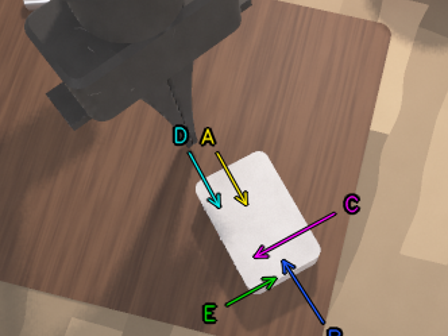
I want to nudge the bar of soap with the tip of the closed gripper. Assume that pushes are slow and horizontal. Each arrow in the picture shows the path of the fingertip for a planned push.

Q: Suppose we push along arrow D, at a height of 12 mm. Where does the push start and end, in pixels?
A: From (189, 152) to (218, 206)

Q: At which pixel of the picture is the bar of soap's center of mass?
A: (257, 223)

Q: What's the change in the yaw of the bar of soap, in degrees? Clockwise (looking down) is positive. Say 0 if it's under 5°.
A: -12
